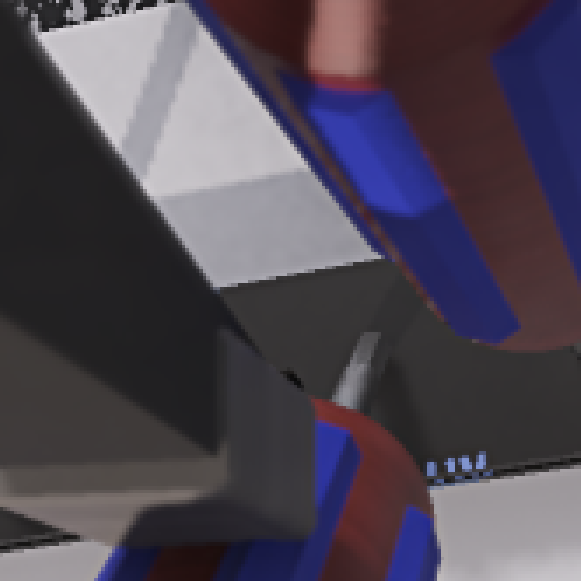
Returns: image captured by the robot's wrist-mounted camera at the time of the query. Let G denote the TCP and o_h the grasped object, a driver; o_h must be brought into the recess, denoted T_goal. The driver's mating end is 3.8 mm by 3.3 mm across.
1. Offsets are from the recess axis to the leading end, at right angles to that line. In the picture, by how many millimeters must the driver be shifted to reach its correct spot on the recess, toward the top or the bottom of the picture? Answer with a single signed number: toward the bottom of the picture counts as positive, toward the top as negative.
+3.4 mm

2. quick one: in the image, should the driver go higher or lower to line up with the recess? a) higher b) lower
b

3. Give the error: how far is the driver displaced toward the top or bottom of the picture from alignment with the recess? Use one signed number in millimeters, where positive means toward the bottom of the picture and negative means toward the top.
-3.4 mm

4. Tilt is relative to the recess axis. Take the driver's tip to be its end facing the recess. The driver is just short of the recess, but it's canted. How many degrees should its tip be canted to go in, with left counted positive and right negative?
-3°

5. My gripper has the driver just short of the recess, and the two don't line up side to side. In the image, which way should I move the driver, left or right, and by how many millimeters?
Left, 9.6 mm

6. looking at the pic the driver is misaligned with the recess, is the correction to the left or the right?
to the left

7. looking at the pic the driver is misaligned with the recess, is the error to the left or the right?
to the right

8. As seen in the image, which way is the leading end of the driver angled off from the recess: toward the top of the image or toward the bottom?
top

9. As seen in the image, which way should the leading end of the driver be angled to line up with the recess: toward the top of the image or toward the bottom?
bottom
